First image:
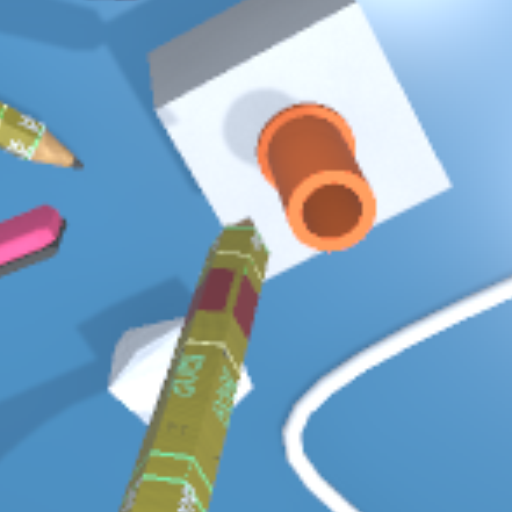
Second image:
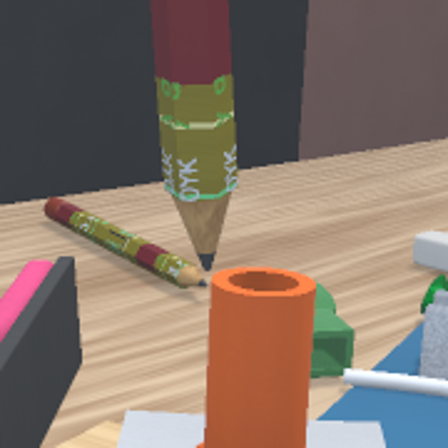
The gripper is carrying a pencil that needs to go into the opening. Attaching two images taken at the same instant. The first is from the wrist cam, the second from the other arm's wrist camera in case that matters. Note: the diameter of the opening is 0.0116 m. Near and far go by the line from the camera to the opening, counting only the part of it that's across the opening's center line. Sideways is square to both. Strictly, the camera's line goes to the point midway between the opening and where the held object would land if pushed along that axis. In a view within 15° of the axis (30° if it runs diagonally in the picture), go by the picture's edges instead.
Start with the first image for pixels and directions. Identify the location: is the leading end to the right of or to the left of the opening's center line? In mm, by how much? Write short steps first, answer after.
Leading end at (248, 220), opening at (331, 211)
Gap along the axis ≈ 5.4 mm
Pushed straight in, it lands at (245, 208)
Its miss has a component of 80.7 px left
Scale that way ≈ 5.3 px/mm
Offset = 80.7 / 5.3 = 15.2 mm
Answer: Left, 15.2 mm

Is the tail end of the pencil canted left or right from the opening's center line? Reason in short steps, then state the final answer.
Leading end at (248, 220)
50 mm back along its center line: (209, 353)
If it were straight, that would be at (285, 356)
The difference has a component of 71.1 px left
At about 6.66 px/mm, that's 71.1 / 6.66 = 10.7 mm
Its tail end leans asin(10.7 / 50) = 12° that way, so its leading end points right
Answer: Left

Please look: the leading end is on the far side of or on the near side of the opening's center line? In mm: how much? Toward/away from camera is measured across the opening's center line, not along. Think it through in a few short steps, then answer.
The first image: leading end at (248, 220), opening at (331, 211)
The second image: leading end at (207, 269), opening at (263, 281)
Let g be the gap along the axis, d the offset away from the first image's camera, and s the offset to the right in the first image
s ≈ -15.2 mm
In the first image it looks -4.4 mm out along the axis: 0.43 g + 0.9 d + 0.06 s = -4.4
In the second image it looks 1.2 mm out along the axis: 0.96 g - 0.04 d + 0.27 s = 1.2
Solving: g = 5.3 mm, d = -6.4 mm
Answer: Near side, 6.4 mm
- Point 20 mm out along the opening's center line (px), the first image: (351, 257)
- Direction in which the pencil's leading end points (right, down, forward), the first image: [0.23, -0.37, 0.90]
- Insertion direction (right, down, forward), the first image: [0.00, -0.37, 0.93]
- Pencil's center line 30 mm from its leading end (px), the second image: (193, 76)
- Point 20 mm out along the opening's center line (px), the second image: (271, 159)
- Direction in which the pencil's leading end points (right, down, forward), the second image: [0.02, 0.95, 0.32]
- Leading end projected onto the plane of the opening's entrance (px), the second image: (205, 303)

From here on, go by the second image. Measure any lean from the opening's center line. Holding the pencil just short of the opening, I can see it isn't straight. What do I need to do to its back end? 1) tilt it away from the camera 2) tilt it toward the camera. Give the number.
1

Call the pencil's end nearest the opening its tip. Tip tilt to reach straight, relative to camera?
12° toward the camera.
